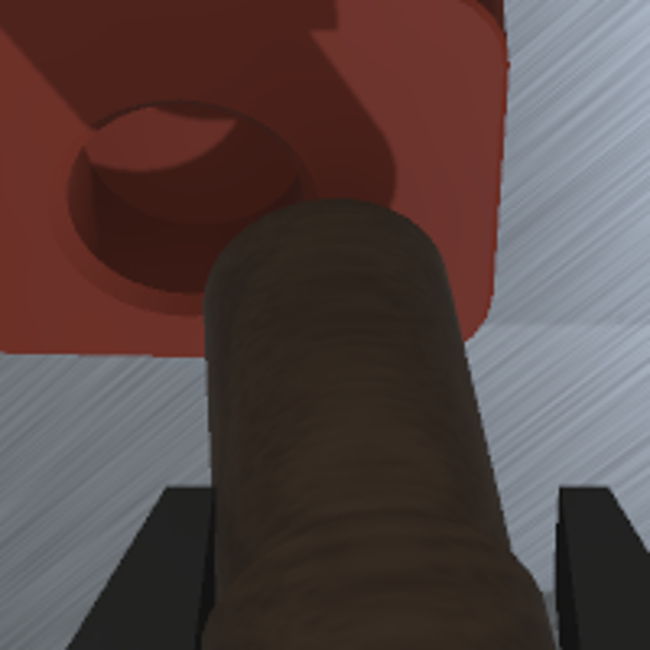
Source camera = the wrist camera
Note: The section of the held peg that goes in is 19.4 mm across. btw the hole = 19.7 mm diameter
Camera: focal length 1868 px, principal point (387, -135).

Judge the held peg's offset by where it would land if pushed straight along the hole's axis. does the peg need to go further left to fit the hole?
yes
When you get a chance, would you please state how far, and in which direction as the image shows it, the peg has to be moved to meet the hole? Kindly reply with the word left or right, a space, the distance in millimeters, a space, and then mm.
left 12 mm
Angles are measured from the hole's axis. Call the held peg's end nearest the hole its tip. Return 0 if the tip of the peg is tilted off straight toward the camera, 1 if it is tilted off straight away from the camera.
1
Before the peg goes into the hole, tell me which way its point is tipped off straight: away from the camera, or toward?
Away
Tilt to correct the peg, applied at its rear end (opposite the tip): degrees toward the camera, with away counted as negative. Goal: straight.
-3°
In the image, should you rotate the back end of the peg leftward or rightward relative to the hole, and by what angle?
Leftward, 6°
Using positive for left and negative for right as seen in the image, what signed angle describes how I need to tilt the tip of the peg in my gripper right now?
-6°
